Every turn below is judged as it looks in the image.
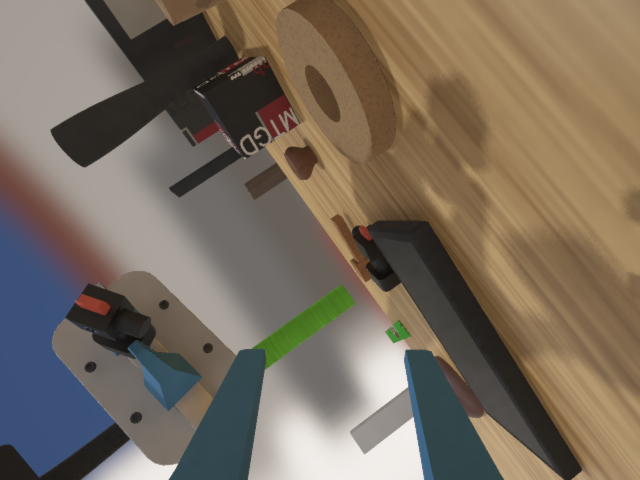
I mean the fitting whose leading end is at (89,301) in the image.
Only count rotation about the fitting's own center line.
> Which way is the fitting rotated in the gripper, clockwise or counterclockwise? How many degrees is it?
counterclockwise, 23°
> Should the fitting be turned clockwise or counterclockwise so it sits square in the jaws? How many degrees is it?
clockwise, 23°
